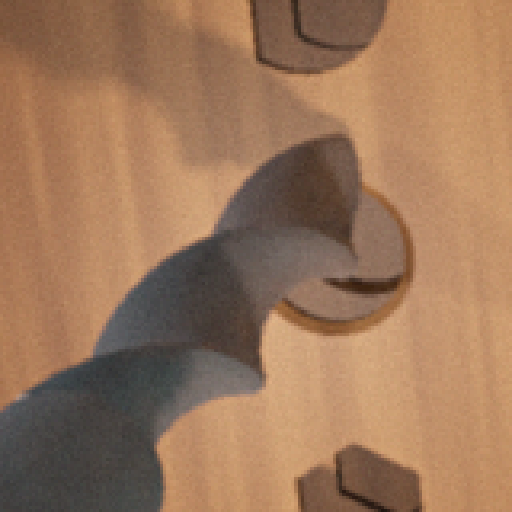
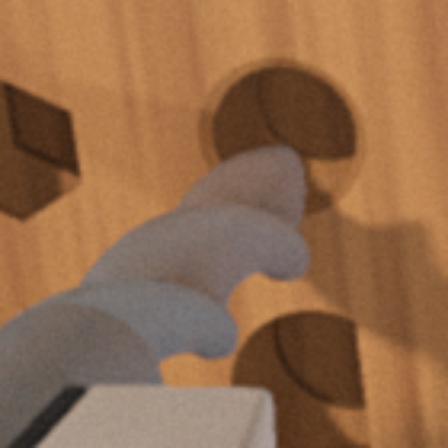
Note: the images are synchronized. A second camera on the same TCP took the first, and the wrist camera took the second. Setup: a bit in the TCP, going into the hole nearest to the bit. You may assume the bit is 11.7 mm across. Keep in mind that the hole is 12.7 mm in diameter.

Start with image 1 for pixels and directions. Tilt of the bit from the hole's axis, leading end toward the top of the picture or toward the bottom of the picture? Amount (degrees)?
up, 5°
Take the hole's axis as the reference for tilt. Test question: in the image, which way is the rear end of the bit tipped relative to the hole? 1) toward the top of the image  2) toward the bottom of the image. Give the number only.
2
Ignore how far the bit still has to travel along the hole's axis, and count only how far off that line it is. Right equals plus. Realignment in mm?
-0.9 mm
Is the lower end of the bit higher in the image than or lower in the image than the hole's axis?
higher
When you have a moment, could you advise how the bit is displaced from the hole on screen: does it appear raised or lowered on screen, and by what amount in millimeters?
Raised, 5.8 mm
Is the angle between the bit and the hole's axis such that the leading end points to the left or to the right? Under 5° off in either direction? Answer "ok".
ok
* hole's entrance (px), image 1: (330, 255)
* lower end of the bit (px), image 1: (329, 196)
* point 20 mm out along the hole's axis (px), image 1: (281, 306)
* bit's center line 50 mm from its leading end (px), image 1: (154, 386)
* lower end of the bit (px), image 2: (272, 208)
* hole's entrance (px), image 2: (282, 138)
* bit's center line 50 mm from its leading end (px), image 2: (135, 333)
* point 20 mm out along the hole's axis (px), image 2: (226, 194)
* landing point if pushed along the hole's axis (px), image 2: (279, 201)
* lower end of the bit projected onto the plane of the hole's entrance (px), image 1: (335, 191)
